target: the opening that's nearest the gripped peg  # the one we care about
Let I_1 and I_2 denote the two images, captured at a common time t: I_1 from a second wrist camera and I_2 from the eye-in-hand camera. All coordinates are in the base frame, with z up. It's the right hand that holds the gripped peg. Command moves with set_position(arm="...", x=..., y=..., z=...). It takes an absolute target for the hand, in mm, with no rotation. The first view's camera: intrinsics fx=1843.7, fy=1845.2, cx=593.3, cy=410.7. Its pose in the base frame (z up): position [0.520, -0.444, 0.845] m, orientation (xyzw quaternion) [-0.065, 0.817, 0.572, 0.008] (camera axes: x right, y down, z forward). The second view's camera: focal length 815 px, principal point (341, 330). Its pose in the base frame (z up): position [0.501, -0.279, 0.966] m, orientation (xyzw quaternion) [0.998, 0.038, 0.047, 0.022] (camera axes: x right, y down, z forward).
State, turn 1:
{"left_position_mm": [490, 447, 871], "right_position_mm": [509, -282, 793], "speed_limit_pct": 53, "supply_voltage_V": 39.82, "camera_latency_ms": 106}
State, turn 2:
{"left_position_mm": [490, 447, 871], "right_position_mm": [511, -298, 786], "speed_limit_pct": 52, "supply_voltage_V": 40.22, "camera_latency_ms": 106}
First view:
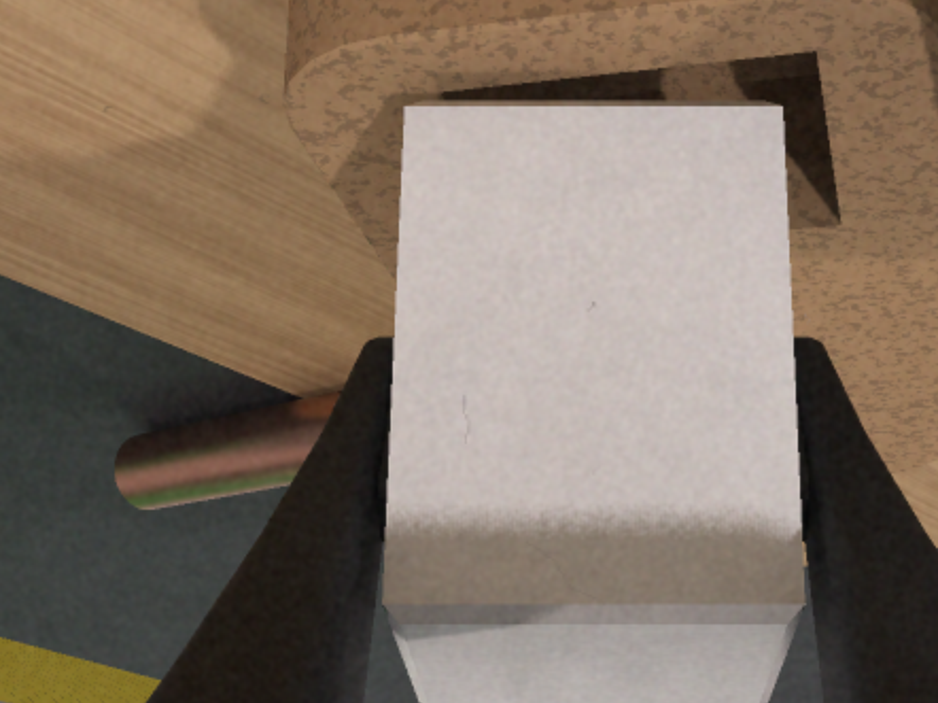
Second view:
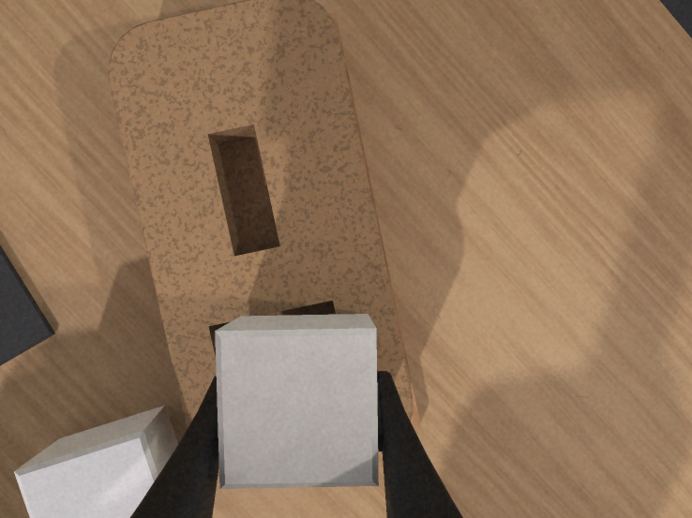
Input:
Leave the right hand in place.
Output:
set_position(arm="right", x=511, y=-298, z=786)
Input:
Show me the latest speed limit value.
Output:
52%
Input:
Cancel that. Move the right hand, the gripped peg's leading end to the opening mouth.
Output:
set_position(arm="right", x=506, y=-298, z=783)
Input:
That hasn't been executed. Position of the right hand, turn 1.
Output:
[509, -282, 793]
